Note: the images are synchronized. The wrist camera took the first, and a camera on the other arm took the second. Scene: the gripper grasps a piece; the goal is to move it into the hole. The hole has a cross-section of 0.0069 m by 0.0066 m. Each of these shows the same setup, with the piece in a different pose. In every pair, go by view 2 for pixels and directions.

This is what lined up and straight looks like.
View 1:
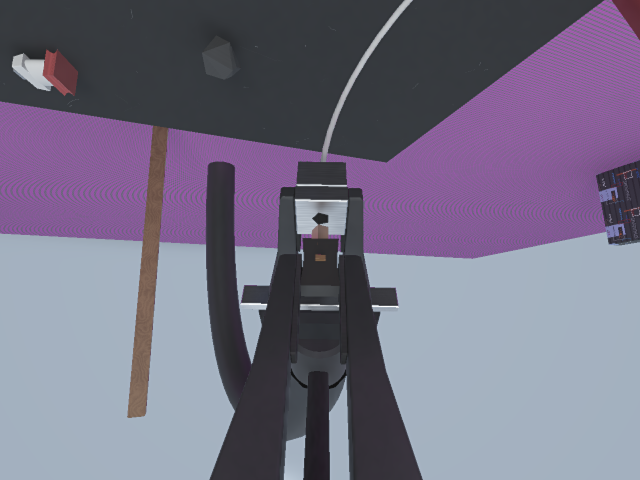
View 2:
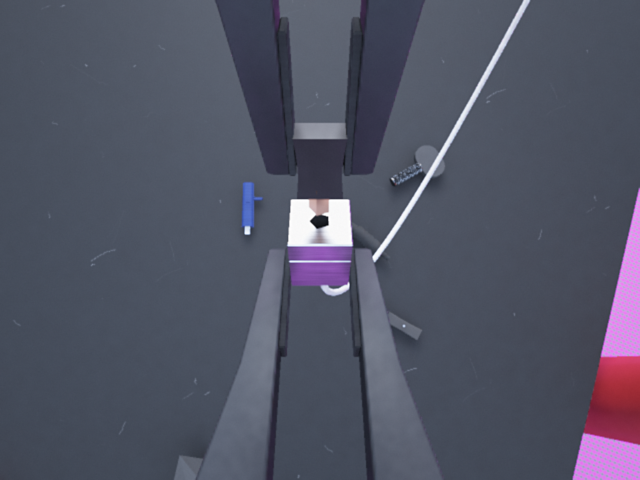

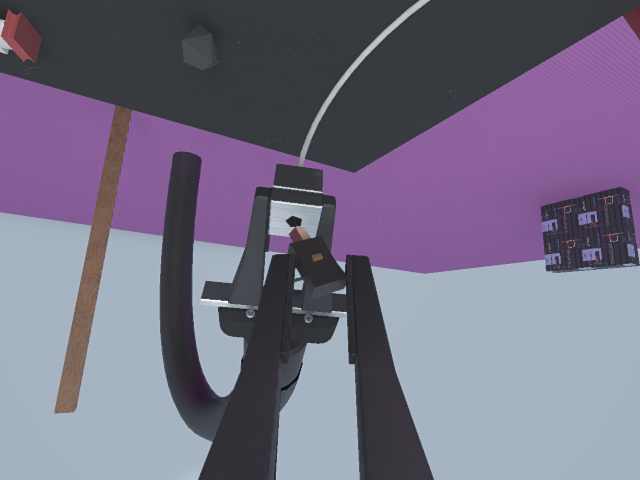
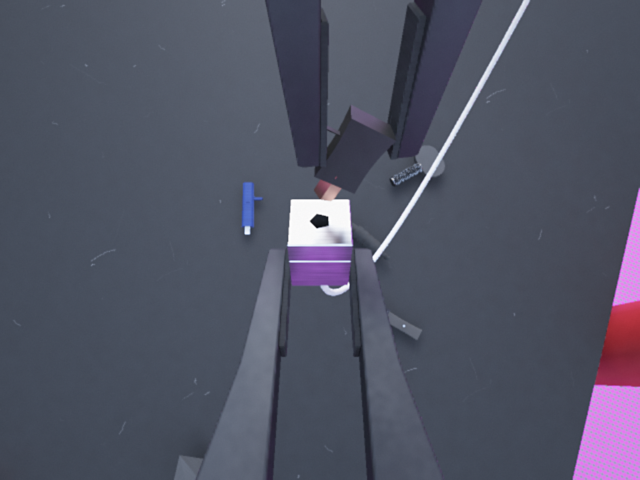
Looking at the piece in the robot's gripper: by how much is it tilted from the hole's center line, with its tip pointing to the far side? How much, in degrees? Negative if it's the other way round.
-2

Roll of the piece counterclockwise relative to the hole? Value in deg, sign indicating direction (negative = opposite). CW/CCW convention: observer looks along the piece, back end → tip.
-2

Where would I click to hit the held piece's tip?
(323, 194)

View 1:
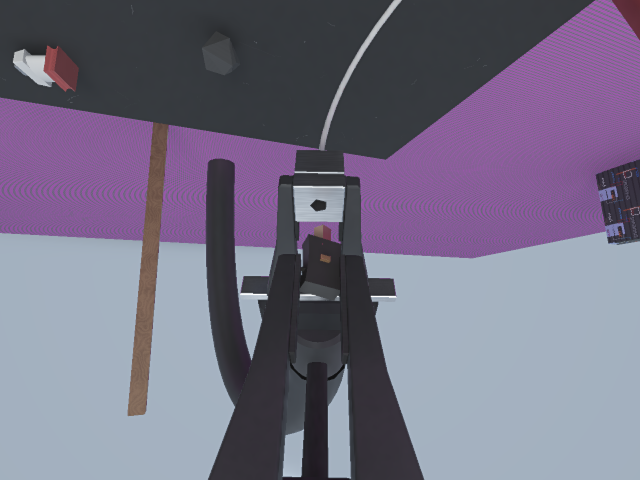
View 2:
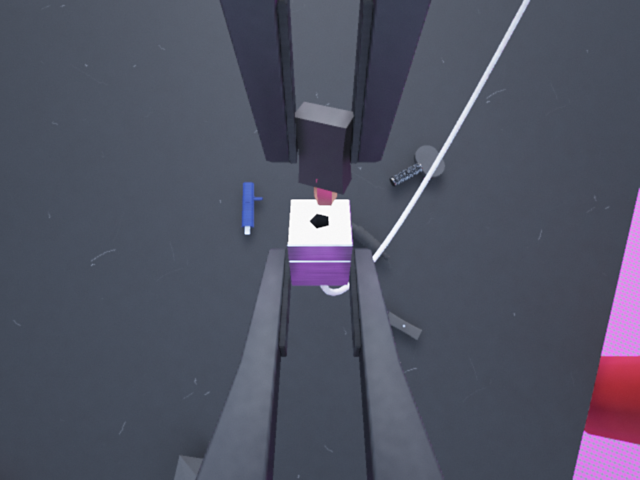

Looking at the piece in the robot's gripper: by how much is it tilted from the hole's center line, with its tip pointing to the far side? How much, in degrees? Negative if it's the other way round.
0

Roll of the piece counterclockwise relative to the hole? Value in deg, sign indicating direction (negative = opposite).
-23

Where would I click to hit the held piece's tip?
(325, 199)
